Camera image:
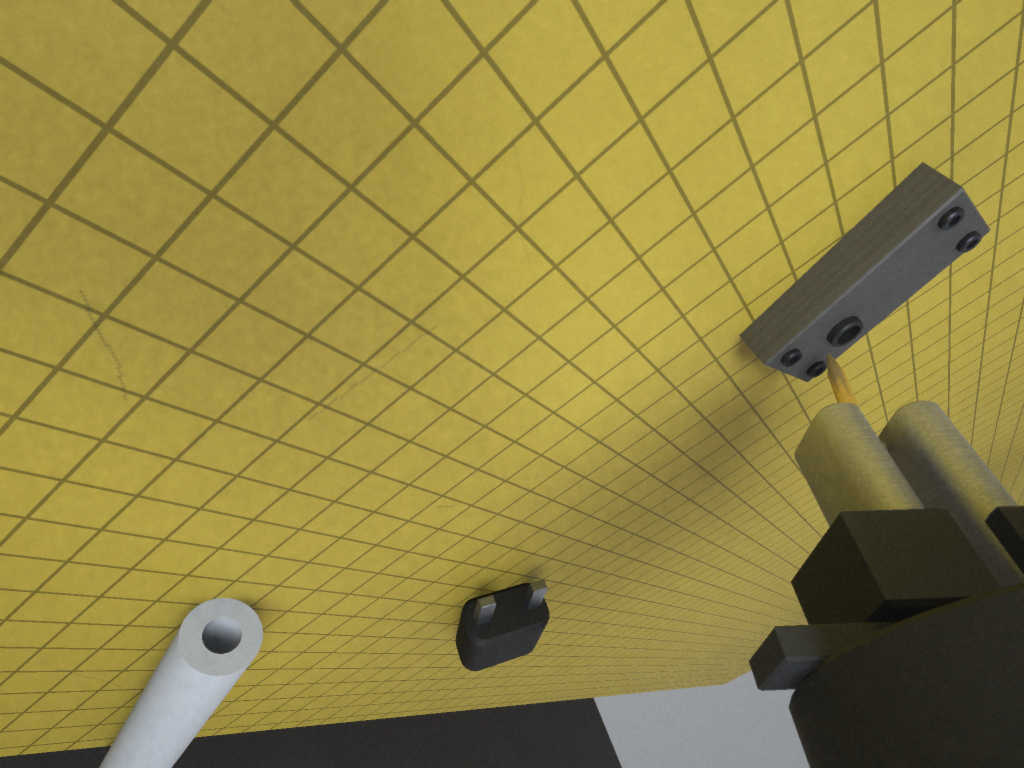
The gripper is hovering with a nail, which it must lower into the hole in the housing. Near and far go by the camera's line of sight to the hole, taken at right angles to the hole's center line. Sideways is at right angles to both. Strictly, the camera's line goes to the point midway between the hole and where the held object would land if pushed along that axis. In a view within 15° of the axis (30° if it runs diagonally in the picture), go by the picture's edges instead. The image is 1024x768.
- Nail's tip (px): (828, 353)
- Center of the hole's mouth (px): (848, 335)
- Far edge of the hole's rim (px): (852, 338)
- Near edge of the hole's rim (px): (845, 331)
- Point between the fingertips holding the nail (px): (862, 430)
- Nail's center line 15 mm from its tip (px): (846, 400)
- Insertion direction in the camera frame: [-0.34, -0.72, 0.60]
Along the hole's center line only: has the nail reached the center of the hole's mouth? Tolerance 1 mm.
Yes
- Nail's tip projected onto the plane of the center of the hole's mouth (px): (827, 353)
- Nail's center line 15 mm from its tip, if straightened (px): (867, 393)
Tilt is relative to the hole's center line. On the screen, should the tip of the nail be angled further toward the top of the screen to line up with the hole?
No
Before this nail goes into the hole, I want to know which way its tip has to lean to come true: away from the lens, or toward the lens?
Toward the lens
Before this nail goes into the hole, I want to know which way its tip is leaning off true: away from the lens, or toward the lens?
Away from the lens
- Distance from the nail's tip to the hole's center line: 6.9 mm
